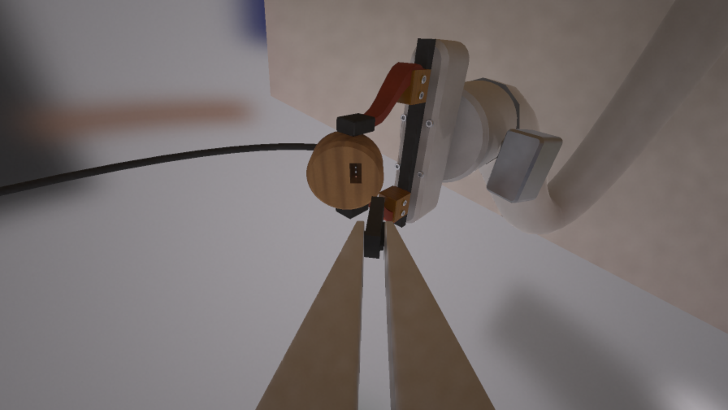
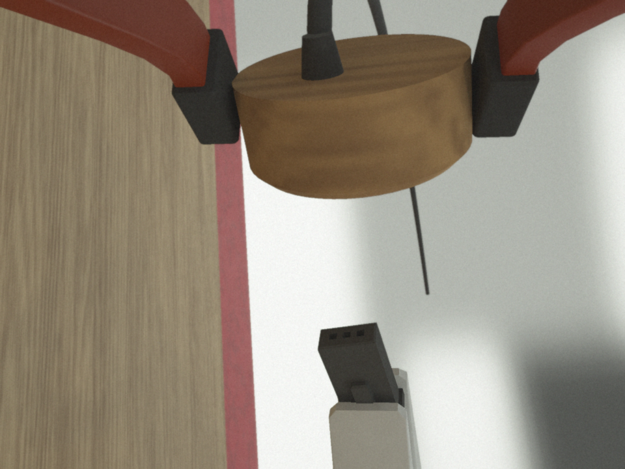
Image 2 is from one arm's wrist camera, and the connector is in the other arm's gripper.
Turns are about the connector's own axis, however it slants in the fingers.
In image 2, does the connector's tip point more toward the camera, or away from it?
toward
